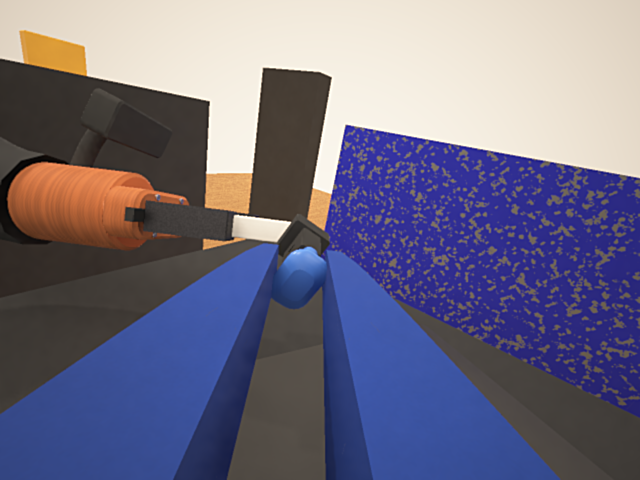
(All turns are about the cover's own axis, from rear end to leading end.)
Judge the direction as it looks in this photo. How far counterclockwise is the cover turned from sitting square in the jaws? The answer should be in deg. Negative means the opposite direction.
-29

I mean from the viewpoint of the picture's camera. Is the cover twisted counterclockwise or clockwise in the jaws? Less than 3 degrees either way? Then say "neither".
clockwise

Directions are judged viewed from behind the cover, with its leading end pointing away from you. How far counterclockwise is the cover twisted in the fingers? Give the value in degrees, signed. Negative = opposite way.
-29
